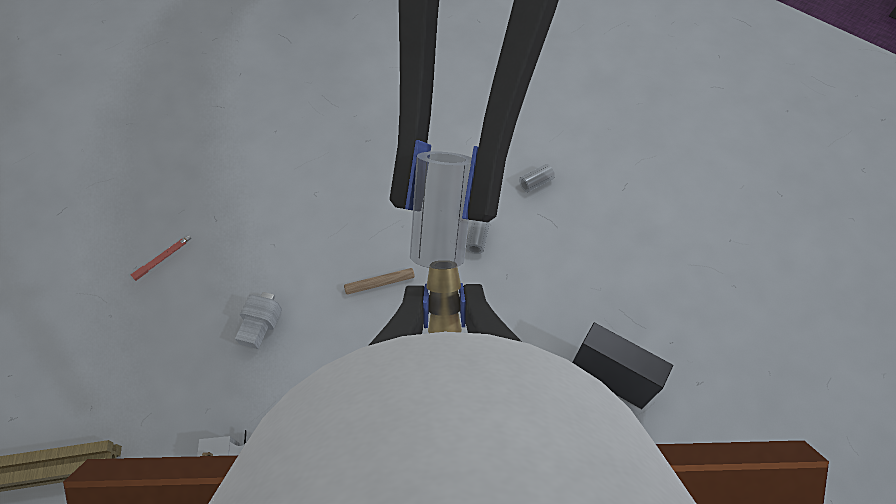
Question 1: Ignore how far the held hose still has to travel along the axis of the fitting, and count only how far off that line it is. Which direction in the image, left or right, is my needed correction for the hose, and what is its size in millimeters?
Right, 1.8 mm
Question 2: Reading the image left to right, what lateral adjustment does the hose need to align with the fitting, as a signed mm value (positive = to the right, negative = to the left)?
+1.8 mm
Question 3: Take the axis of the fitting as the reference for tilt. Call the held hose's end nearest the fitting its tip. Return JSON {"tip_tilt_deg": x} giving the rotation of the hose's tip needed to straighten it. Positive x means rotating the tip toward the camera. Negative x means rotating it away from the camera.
{"tip_tilt_deg": 3}
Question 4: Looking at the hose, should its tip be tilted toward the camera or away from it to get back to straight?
toward
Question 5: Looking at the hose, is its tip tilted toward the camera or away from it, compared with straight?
away
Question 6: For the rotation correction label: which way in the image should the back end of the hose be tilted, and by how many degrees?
Left, 6°
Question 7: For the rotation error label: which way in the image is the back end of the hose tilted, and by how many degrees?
Right, 6°
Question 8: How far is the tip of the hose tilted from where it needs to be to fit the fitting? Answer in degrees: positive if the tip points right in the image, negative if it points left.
-6°
